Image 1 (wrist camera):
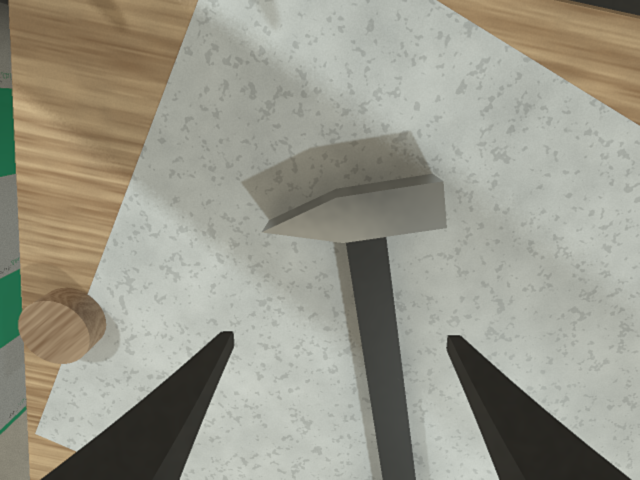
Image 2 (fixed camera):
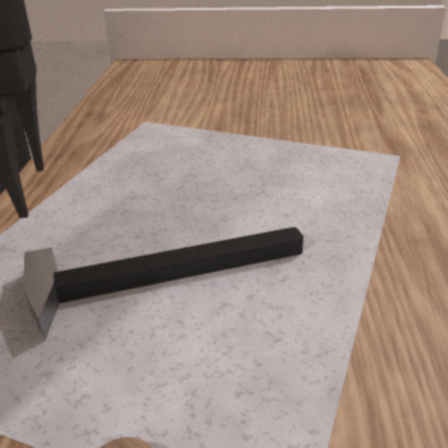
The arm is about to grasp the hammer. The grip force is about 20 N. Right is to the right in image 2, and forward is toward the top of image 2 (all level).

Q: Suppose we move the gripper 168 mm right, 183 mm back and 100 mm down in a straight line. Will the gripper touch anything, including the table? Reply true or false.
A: false
